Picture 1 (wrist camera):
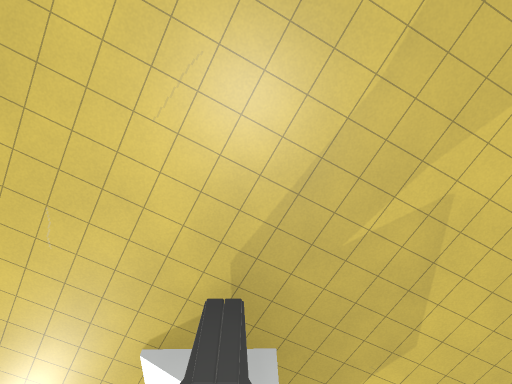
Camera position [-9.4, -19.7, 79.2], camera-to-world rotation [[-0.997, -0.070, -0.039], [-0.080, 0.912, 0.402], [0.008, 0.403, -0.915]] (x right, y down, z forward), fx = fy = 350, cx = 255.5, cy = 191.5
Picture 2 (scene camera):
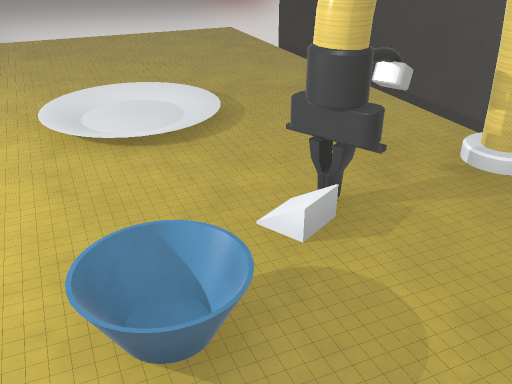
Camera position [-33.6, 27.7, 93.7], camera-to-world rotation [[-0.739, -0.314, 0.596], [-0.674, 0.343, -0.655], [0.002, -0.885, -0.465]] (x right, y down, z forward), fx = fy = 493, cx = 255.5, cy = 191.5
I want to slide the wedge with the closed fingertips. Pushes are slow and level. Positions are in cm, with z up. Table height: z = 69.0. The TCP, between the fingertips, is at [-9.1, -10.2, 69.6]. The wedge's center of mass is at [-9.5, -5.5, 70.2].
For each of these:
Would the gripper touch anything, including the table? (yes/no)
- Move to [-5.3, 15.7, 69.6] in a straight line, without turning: yes
